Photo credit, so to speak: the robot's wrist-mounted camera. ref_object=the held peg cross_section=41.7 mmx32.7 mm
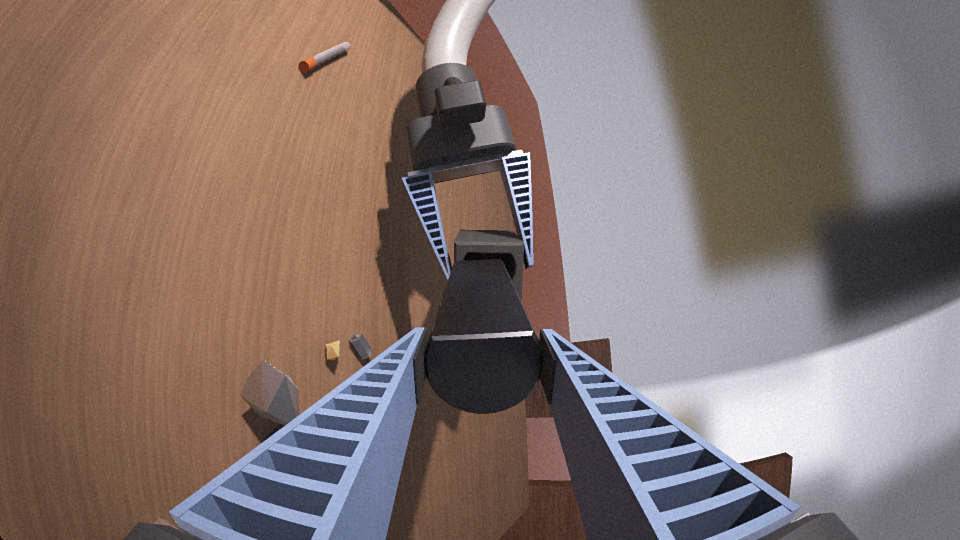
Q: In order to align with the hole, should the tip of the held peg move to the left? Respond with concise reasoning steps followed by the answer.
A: Tip at (478, 275), hole at (488, 268)
Gap along the axis ≈ 12.1 mm
Pushed straight in, it lands at (478, 271)
Its miss has a component of 10.2 px to the left
Scale that way ≈ 1.27 px/mm
Offset = 10.2 / 1.27 = 8.0 mm
=> no
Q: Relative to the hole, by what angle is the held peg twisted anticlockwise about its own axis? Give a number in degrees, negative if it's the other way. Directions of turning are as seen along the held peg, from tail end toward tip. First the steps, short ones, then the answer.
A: Across its tip, its midline runs from (452, 276) to (504, 273)
Matched to the hole, that would run from (452, 274) to (504, 275)
So it's rolled about 4° anticlockwise
=> 4
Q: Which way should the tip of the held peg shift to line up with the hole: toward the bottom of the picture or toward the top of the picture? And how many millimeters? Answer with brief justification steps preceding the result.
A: Tip at (478, 275), hole at (488, 268)
Gap along the axis ≈ 12.1 mm
Pushed straight in, it lands at (478, 271)
Its miss has a component of 3.0 px toward the bottom of the picture
Scale that way ≈ 1.24 px/mm
Offset = 3.0 / 1.24 = 2.4 mm
=> up, 2.4 mm
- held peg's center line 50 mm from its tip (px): (479, 292)
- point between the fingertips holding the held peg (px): (483, 349)
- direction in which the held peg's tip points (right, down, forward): [-0.02, -0.19, 0.98]
